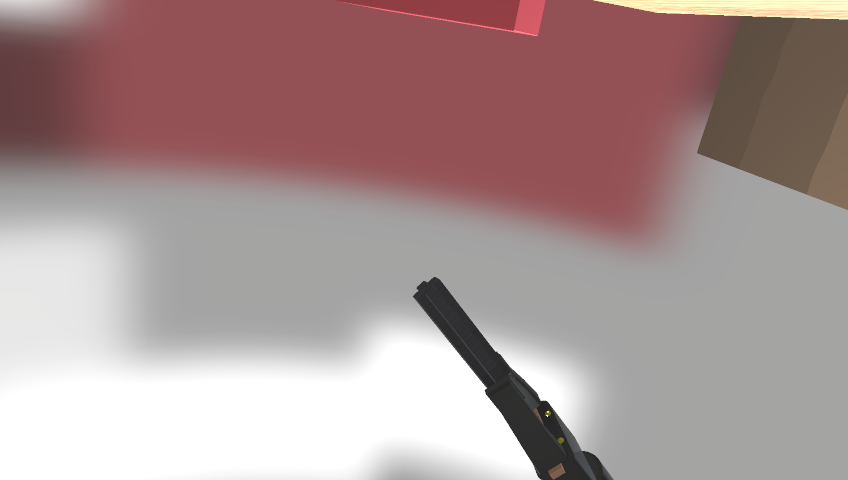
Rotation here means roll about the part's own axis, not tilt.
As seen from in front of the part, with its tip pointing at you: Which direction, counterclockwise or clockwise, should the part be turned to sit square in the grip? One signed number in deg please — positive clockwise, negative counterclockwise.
+19
